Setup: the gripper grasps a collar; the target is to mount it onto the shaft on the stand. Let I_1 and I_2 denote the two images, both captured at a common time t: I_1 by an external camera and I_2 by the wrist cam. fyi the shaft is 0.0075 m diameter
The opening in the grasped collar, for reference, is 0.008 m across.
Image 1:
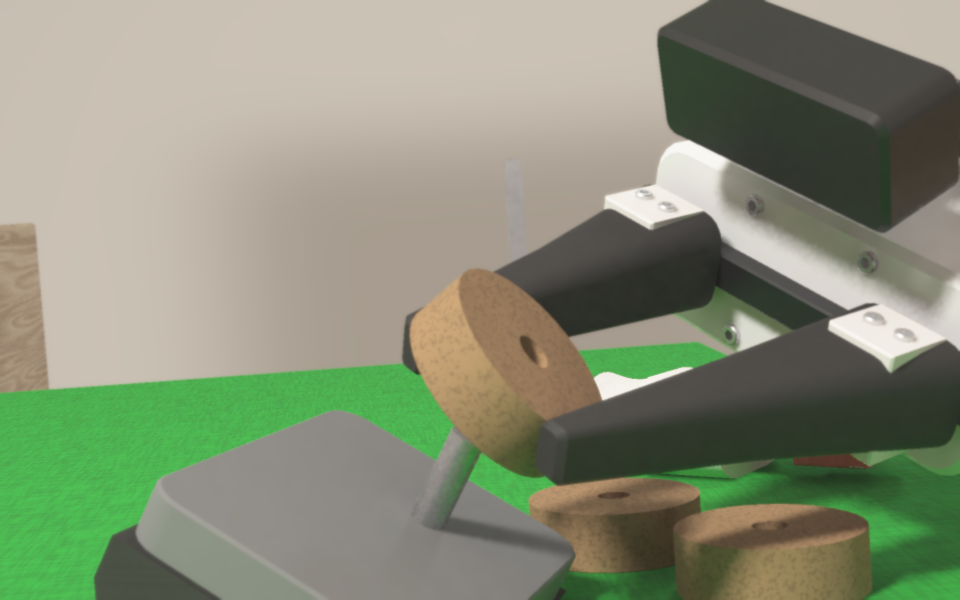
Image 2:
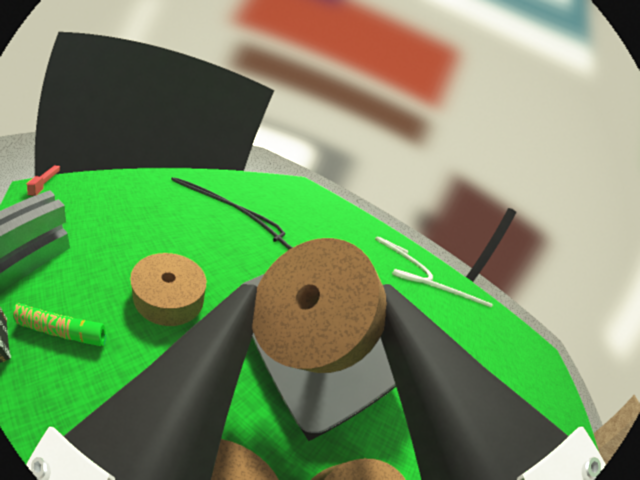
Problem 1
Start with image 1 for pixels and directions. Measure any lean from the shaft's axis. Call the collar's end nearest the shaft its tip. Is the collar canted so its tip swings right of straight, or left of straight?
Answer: Left

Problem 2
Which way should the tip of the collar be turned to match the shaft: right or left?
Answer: Right

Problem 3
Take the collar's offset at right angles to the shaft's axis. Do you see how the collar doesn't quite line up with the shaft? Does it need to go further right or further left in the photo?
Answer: It needs to go further right.

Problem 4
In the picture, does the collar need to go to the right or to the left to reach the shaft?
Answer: It needs to go to the right.

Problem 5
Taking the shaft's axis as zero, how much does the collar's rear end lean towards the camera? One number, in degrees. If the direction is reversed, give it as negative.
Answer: 9

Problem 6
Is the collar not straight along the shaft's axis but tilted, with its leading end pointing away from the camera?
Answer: Yes

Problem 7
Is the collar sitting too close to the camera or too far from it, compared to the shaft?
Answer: Too far

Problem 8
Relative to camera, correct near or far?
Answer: Near
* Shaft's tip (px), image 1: (469, 435)
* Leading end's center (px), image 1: (484, 392)
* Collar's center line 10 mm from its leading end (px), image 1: (520, 362)
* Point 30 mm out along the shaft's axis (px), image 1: (533, 304)
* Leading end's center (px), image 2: (326, 312)
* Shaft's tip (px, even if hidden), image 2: (321, 324)
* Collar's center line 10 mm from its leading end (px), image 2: (313, 301)
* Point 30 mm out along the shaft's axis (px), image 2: (318, 271)
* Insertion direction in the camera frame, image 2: [0.05, 0.74, 0.67]
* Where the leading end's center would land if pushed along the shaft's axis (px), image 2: (326, 324)
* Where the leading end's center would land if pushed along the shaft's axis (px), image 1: (465, 431)
